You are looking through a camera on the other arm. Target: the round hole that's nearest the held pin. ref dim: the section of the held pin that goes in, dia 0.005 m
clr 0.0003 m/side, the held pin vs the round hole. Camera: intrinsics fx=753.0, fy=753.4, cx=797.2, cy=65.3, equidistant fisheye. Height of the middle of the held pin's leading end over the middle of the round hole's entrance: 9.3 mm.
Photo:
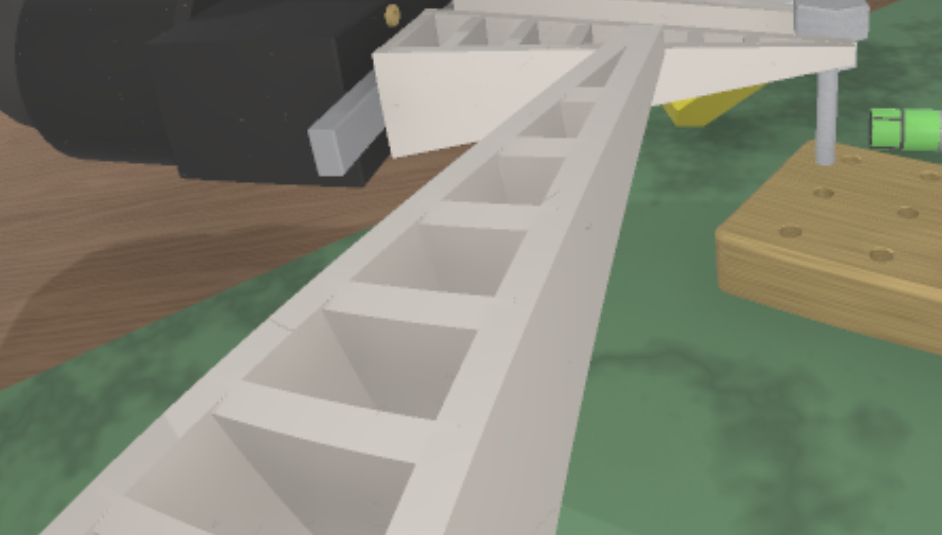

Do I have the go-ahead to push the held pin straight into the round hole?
Yes. It's lined up and straight, so slide it straight in.
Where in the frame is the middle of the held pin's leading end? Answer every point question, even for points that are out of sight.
x=824, y=161
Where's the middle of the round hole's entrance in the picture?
x=823, y=192
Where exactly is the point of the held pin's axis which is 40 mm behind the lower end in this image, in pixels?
x=830, y=12
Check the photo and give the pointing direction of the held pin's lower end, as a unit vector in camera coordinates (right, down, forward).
[-0.02, 0.93, 0.36]
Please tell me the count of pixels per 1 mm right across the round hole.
3.8
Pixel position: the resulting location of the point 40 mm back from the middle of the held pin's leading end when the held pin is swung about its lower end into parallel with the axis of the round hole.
x=830, y=12
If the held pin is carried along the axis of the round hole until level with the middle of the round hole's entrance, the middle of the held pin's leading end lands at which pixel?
x=823, y=192
